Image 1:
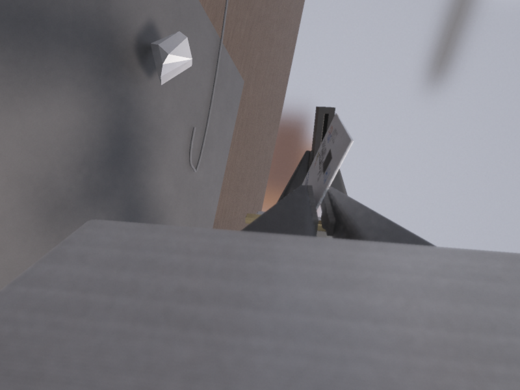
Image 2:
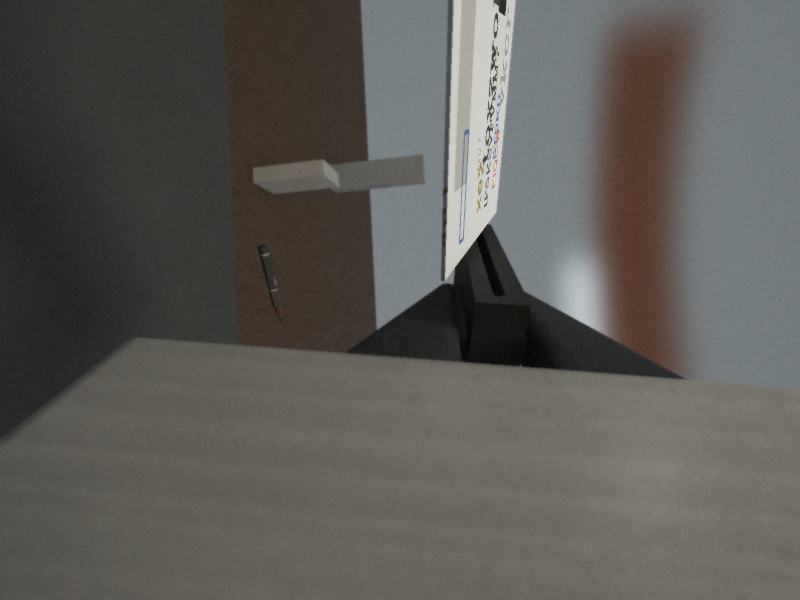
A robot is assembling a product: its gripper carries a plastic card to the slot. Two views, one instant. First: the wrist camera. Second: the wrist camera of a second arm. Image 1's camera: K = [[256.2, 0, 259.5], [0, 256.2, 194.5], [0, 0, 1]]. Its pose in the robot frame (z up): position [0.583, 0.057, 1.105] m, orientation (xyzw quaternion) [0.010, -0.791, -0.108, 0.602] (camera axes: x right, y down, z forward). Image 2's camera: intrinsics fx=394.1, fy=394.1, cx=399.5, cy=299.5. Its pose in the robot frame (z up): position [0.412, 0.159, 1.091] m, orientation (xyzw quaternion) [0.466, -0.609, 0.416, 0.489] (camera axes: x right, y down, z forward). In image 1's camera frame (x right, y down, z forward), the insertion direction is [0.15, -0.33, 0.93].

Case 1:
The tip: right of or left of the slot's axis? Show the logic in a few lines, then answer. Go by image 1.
Tip at (317, 152), slot at (321, 156)
Gap along the axis ≈ 2.4 mm
Pushed straight in, it lands at (317, 151)
Its miss has a component of 4.2 px left
Scale that way ≈ 1.5 px/mm
Offset = 4.2 / 1.5 = 2.8 mm
So: left

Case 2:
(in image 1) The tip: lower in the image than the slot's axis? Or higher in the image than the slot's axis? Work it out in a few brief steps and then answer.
Tip at (317, 152), slot at (321, 156)
Gap along the axis ≈ 2.4 mm
Pushed straight in, it lands at (317, 151)
Its miss has a component of 4.6 px up in the image
Scale that way ≈ 1.47 px/mm
Offset = 4.6 / 1.47 = 3.1 mm
So: higher

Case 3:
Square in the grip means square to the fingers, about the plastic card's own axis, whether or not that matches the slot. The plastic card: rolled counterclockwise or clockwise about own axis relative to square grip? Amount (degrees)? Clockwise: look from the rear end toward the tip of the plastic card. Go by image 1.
clockwise, 18°

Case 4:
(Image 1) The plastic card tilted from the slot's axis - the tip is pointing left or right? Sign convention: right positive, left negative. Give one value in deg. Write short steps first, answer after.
Tip at (317, 152)
50 mm back along its center line: (317, 176)
If it were straight, that would be at (323, 170)
The difference has a component of 5.8 px left
At about 2.07 px/mm, that's 5.8 / 2.07 = 2.8 mm
Its rear end leans asin(2.8 / 50) = 3° that way, so its tip points right
So: 3

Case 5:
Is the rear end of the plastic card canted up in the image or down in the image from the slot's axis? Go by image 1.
down

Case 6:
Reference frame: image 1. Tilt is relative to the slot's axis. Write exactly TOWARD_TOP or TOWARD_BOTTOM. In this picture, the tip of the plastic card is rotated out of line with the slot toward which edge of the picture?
TOWARD_TOP

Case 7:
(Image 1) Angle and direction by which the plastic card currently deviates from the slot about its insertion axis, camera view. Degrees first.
18° clockwise

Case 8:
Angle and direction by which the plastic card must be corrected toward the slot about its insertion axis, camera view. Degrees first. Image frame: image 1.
18° counterclockwise
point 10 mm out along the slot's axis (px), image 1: (322, 159)
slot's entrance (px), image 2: (485, 252)
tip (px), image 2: (474, 239)
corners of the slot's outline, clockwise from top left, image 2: (472, 226), (479, 226), (506, 295), (494, 294)
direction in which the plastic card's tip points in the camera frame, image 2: [0.03, 0.88, 0.48]
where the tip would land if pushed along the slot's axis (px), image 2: (473, 248)
